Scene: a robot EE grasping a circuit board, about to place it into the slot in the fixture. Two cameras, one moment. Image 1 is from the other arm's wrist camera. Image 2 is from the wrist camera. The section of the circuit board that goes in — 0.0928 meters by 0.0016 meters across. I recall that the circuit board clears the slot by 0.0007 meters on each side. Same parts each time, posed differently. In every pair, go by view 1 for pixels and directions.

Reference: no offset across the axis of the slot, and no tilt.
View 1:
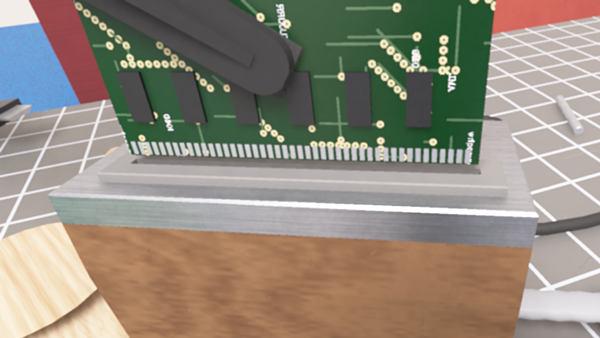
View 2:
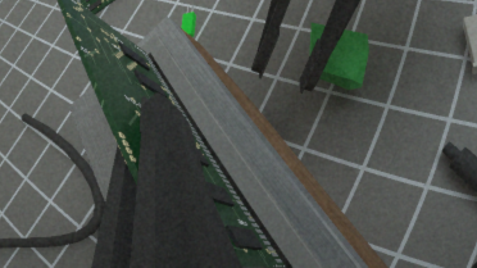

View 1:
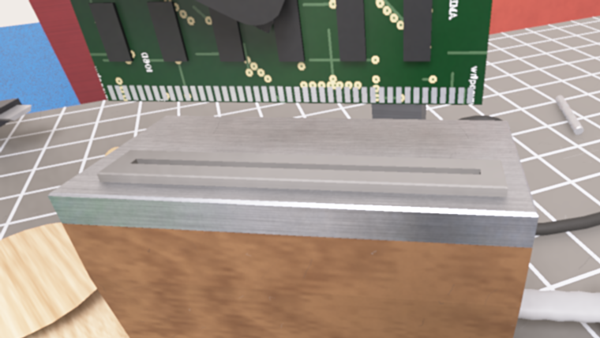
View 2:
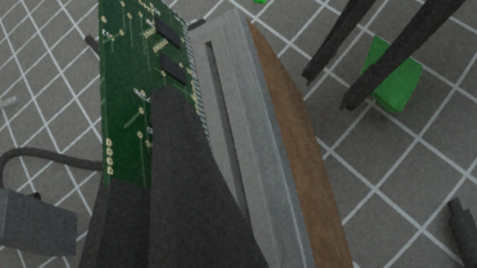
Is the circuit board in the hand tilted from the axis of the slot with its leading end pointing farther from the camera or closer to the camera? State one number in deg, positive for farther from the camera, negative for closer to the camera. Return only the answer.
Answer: 0

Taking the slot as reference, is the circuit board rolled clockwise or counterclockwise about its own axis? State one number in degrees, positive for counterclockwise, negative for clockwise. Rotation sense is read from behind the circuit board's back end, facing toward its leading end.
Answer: 0

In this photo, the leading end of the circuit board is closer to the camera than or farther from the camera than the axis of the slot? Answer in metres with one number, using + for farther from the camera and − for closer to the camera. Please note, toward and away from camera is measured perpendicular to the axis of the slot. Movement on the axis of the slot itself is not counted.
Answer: 0.0000

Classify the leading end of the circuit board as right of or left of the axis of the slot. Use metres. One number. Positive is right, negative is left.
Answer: -0.0007

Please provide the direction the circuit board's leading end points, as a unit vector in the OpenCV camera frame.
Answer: [0.03, 0.84, 0.54]

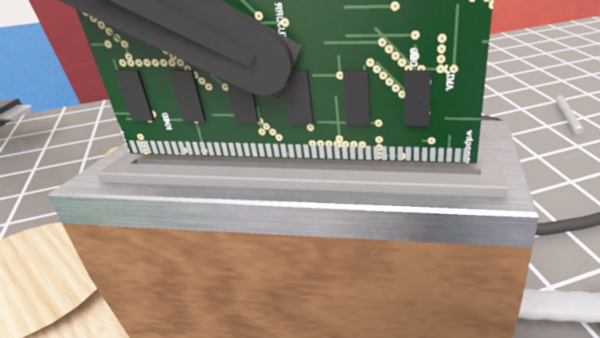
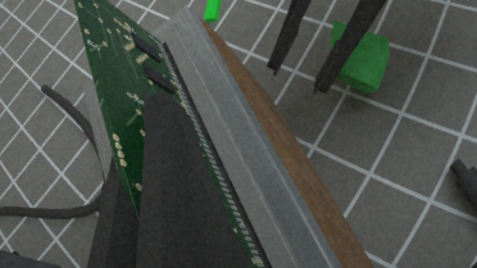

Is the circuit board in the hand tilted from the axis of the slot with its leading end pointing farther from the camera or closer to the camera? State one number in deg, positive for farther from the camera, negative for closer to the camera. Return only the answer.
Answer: 0

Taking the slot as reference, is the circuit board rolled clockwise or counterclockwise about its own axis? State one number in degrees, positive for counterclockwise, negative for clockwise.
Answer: 0

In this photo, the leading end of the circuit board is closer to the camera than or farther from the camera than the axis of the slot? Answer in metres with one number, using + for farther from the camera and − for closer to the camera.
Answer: +0.0003

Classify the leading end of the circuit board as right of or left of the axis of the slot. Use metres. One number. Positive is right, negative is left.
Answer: -0.0003

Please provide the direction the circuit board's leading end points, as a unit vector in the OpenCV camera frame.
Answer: [0.03, 0.84, 0.54]

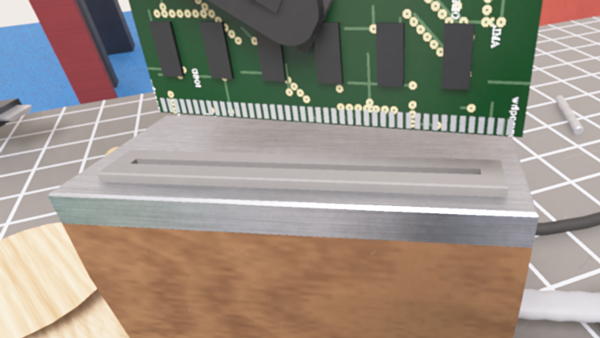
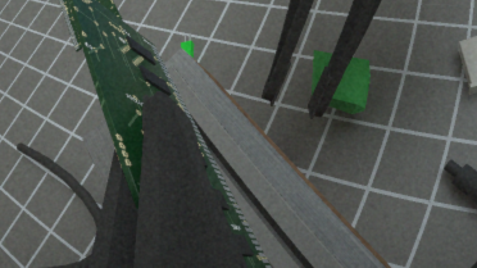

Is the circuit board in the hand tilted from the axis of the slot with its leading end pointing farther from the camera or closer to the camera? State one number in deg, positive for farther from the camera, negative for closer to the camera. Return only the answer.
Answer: -3

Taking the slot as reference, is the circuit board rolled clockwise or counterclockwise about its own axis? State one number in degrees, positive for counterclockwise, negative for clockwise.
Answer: -8

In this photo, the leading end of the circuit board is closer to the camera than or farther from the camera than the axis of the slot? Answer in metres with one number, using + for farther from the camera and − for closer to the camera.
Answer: -0.0038

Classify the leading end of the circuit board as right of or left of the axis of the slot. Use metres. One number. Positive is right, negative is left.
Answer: +0.0075

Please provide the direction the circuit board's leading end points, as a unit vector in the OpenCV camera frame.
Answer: [0.03, 0.87, 0.50]

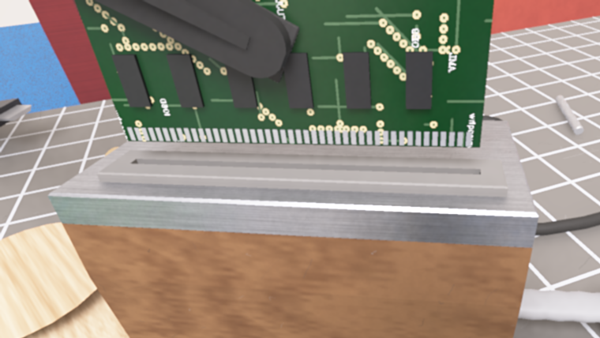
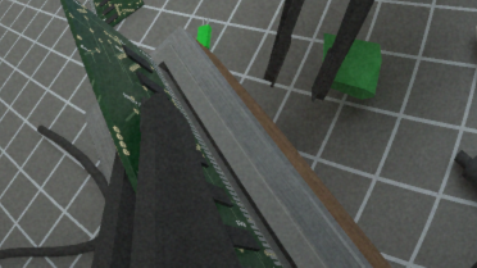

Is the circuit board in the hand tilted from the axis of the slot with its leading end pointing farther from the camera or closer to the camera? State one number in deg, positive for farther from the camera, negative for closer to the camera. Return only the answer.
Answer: 0

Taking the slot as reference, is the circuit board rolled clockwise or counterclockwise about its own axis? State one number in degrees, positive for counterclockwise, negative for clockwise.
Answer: 0

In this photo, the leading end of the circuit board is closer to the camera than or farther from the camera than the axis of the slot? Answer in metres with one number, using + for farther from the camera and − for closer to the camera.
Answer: +0.0006

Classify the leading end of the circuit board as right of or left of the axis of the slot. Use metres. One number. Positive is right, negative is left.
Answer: +0.0002

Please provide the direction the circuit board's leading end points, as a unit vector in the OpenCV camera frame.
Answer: [0.04, 0.84, 0.54]
